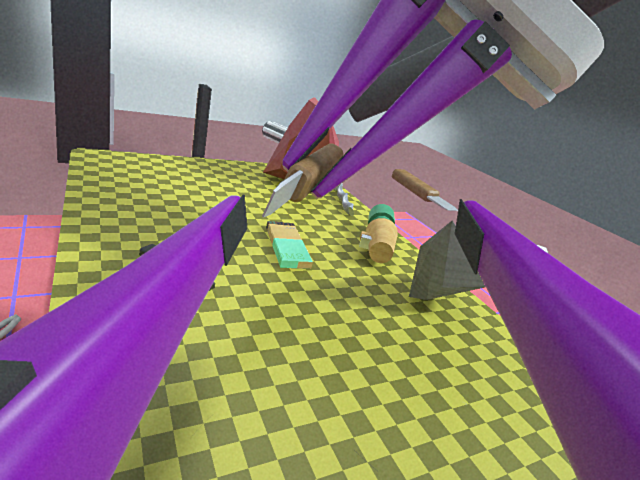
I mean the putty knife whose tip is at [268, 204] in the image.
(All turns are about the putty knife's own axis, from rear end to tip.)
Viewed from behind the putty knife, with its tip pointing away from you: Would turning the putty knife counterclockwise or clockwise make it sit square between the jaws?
Counterclockwise
